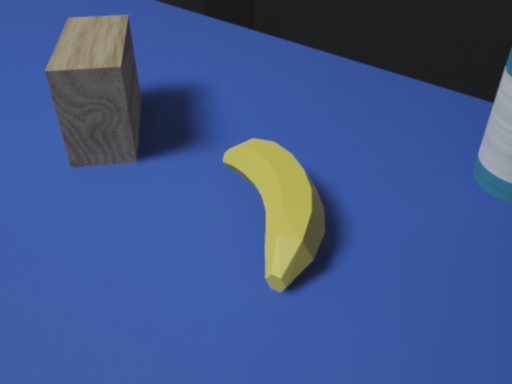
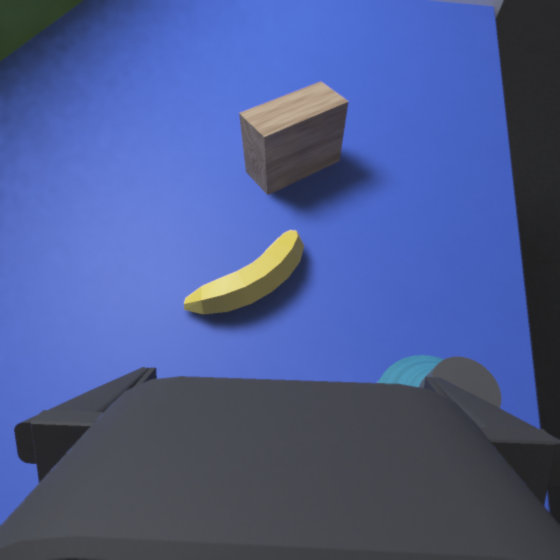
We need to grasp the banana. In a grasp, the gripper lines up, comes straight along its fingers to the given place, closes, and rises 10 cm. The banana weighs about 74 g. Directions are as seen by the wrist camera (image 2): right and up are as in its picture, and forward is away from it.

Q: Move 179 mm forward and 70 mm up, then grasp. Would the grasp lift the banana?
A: No

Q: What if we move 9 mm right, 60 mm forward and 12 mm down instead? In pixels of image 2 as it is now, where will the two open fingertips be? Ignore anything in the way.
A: (208, 366) and (396, 372)

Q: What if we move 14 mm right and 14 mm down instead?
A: (191, 407) and (459, 417)

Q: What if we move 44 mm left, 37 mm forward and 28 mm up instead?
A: (94, 297) and (305, 303)

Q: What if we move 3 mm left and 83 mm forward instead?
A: (197, 338) and (365, 343)
